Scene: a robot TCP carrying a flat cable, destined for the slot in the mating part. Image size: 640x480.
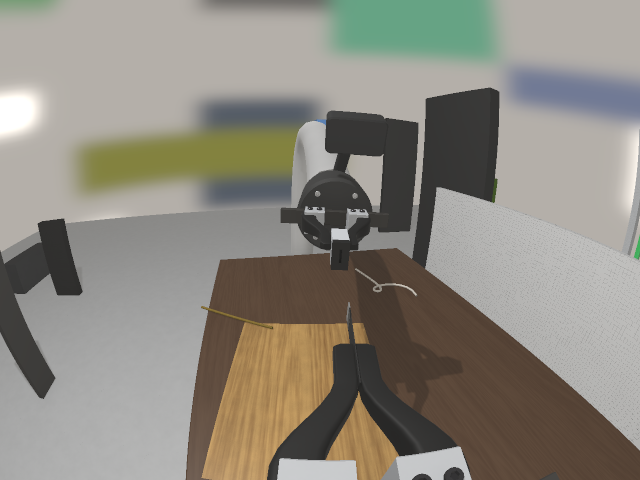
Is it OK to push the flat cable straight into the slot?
Yes. It's lined up and straight, so slide it straight in.
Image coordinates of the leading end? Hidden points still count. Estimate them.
[347, 309]
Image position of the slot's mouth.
[340, 256]
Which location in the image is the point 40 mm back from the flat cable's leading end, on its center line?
[356, 377]
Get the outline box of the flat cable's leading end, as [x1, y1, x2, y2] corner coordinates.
[346, 302, 349, 317]
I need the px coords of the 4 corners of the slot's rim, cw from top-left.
[340, 249], [342, 250], [340, 263], [338, 263]
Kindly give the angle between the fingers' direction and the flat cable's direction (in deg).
0 degrees
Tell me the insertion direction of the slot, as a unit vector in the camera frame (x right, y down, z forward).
[0.01, -0.37, 0.93]
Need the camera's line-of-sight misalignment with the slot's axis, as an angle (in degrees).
25 degrees
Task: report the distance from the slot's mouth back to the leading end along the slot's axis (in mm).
58 mm
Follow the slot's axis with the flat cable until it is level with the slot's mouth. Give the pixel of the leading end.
[340, 256]
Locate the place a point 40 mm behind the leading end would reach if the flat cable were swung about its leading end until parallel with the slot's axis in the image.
[356, 377]
